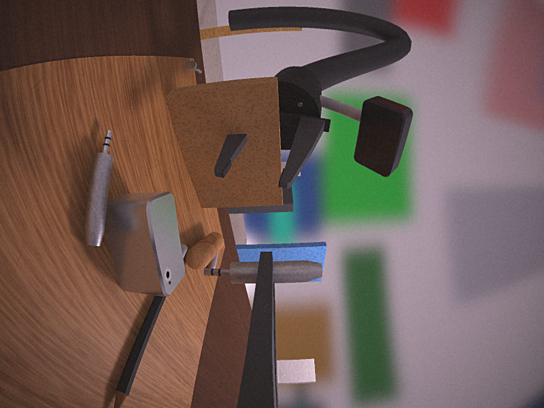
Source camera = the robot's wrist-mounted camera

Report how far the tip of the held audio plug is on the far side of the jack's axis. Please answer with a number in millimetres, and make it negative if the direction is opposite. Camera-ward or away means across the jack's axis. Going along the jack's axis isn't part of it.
-1.6
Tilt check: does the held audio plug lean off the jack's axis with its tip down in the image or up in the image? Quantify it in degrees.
0°
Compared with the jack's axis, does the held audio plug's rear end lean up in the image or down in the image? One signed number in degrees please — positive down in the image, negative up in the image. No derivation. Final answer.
0
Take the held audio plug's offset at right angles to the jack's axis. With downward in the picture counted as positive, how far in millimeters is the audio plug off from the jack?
-2.3 mm
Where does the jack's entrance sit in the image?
[167, 274]
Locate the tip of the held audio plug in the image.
[203, 271]
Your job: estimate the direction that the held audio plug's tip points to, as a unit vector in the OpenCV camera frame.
[-1.00, 0.04, 0.05]
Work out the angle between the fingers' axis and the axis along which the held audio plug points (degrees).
90
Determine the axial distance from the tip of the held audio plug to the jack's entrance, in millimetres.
20.3
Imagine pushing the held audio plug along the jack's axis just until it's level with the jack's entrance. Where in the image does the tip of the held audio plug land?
[166, 270]
